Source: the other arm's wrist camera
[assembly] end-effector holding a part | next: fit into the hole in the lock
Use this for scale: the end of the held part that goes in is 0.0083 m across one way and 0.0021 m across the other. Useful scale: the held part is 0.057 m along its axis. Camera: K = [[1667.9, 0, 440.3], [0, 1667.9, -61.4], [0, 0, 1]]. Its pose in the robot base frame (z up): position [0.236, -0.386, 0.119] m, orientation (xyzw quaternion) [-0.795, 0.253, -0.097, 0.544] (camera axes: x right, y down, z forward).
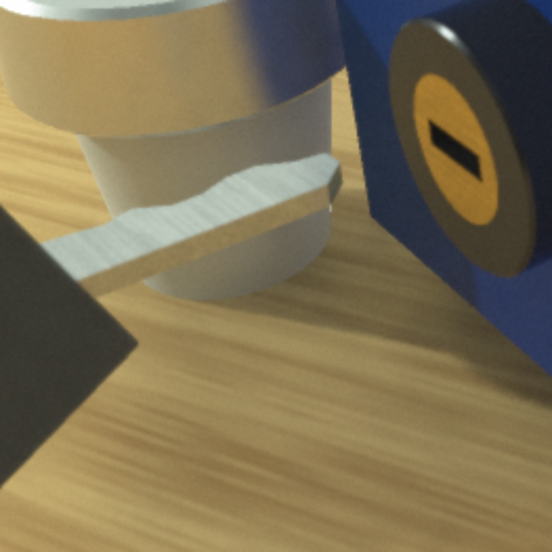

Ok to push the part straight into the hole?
Not yet. Tilt the part's rear end 5 degrees further from the camera, pivoting on its tip. Roll it 3 degrees clockwise, as seen from its rear end. Move the part 0.0025 m toward the bottom of the picture. Then guide it straight in.

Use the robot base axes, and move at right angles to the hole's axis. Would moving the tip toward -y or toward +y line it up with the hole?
-y

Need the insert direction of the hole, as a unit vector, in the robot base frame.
[1.00, 0.00, 0.00]

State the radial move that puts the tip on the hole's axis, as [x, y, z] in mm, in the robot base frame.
[0.0, -1.8, -1.9]

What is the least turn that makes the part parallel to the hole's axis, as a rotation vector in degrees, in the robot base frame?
[0, -4, -4]

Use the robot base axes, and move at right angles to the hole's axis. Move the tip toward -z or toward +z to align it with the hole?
-z

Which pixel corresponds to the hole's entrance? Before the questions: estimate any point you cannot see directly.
x=455, y=149

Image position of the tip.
x=334, y=167

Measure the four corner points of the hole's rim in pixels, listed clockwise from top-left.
x=427, y=117, x=479, y=155, x=483, y=183, x=431, y=144

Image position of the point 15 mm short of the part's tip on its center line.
x=179, y=226

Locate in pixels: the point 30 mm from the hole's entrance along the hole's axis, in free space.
x=145, y=277

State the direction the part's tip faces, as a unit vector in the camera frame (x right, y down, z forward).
[0.82, -0.26, 0.50]

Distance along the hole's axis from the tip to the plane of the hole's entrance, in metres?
0.0111 m

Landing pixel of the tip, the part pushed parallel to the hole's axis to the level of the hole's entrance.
x=442, y=124

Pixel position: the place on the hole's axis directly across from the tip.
x=346, y=194
